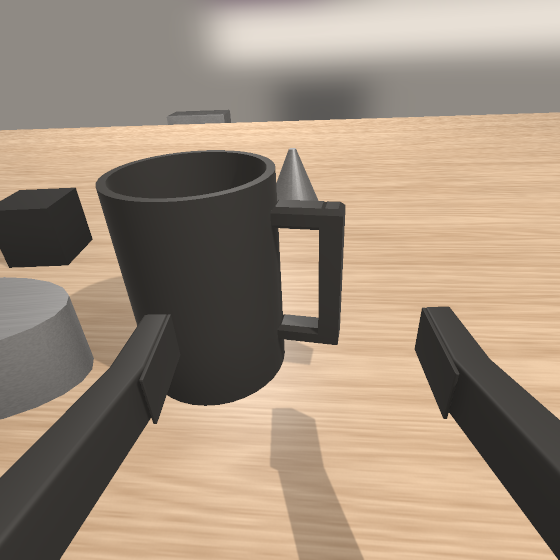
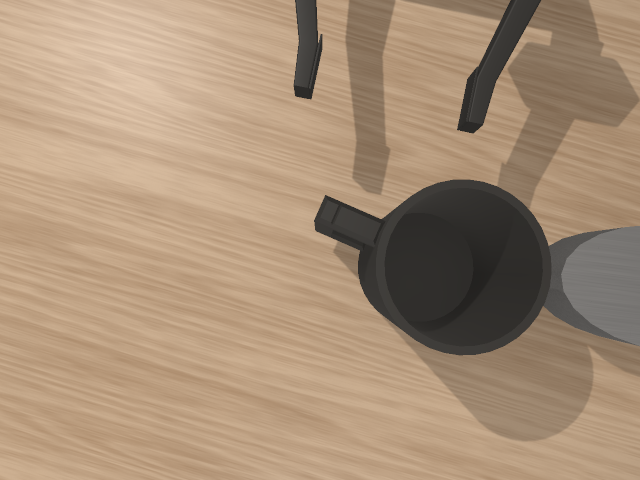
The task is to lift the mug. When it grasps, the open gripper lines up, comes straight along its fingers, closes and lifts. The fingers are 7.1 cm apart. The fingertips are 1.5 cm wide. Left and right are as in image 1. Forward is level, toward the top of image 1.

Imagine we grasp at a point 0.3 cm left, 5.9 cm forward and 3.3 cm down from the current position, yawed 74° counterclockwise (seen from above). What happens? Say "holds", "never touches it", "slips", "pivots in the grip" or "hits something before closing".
holds
